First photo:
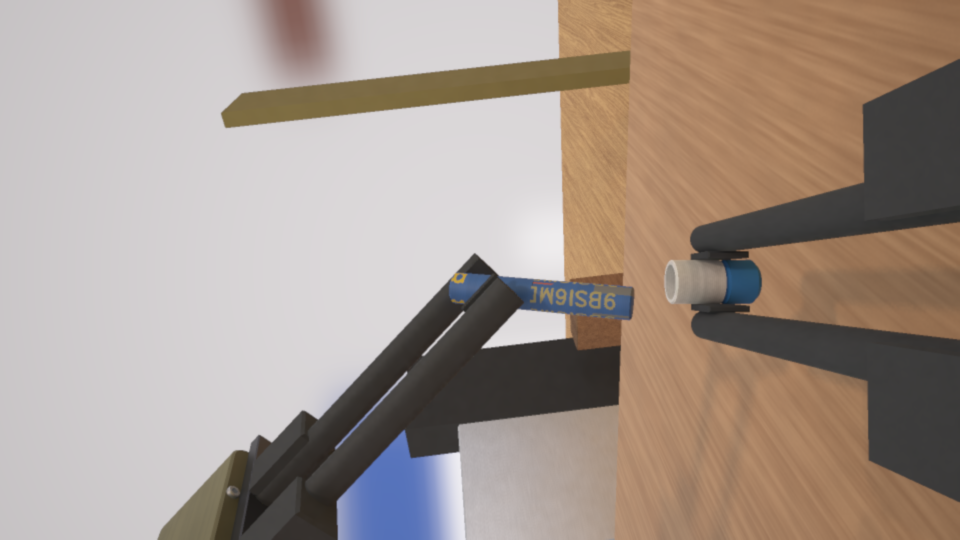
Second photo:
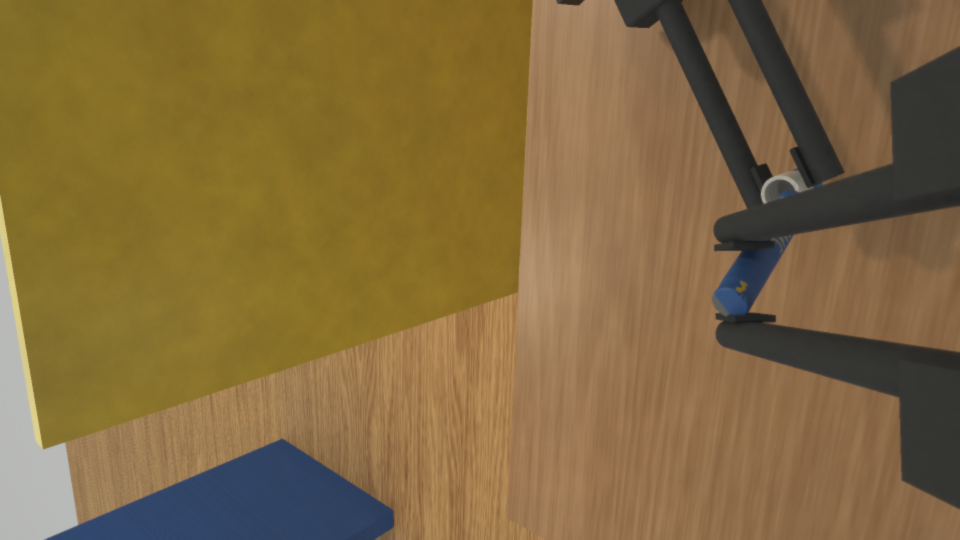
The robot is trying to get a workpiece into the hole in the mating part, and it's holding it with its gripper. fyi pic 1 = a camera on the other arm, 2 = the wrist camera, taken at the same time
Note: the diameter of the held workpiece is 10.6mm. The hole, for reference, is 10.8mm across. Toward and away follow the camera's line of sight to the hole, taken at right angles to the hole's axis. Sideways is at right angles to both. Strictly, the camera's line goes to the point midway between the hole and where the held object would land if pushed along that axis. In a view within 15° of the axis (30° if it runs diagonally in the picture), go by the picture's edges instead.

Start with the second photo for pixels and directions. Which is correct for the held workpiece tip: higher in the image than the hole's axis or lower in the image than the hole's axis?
Lower

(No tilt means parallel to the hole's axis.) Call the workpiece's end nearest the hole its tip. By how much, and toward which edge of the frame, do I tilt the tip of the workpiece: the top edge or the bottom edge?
17.7° toward the bottom edge

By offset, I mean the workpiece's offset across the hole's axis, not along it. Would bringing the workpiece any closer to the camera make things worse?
Yes

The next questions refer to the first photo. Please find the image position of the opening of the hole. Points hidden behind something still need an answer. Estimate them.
[670, 282]

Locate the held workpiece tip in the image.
[632, 303]

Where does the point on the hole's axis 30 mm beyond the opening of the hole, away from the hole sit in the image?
[571, 282]

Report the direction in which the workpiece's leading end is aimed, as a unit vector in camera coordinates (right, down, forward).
[0.94, 0.07, -0.32]

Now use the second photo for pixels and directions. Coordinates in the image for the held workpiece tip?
[792, 203]

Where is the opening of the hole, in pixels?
[779, 194]

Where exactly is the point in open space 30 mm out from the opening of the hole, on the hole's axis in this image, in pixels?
[744, 209]

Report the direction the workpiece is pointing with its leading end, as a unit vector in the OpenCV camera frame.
[0.60, -0.54, 0.59]

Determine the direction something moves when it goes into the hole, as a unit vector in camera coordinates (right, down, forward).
[0.71, -0.24, 0.66]

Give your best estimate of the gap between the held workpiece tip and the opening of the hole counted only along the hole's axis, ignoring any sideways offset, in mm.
10.4 mm

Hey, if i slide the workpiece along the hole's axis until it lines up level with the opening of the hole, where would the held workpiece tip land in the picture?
[803, 198]

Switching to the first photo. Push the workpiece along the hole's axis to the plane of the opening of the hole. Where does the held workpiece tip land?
[666, 303]
